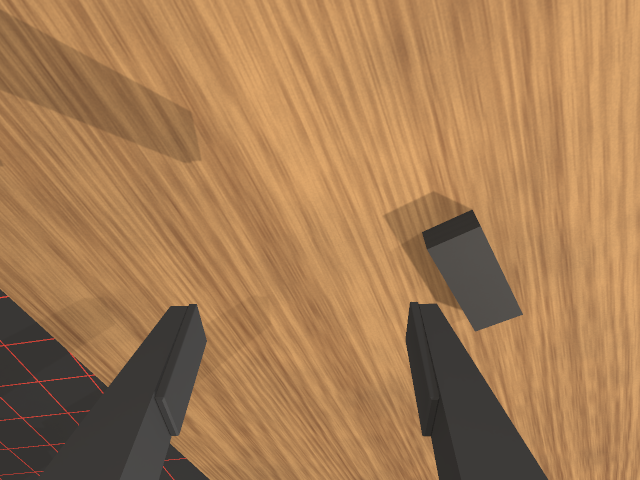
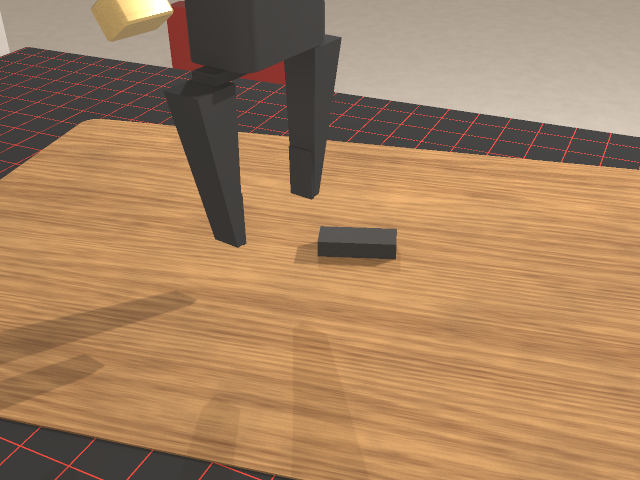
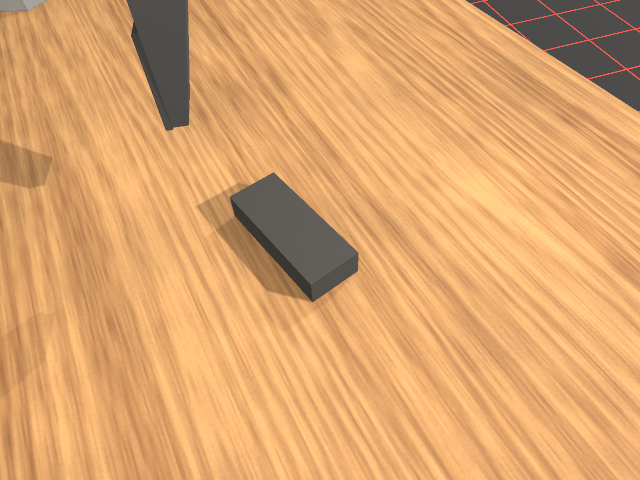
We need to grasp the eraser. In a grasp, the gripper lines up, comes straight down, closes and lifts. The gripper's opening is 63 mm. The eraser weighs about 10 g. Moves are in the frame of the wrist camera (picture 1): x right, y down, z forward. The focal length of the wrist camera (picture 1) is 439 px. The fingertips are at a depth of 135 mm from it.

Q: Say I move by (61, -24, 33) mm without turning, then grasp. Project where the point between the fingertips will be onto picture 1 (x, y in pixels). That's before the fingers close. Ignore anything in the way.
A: (467, 243)

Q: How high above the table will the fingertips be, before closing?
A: 9 mm

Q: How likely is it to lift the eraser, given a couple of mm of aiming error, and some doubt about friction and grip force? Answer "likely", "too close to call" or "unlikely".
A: likely

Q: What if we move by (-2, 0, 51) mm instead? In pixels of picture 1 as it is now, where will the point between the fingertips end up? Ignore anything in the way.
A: (304, 299)

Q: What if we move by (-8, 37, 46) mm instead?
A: (288, 391)

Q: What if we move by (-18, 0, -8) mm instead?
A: (239, 326)

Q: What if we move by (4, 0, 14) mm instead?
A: (317, 314)

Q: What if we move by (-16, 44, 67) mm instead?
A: (273, 390)

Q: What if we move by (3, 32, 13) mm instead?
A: (315, 410)

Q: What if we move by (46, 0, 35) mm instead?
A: (426, 304)
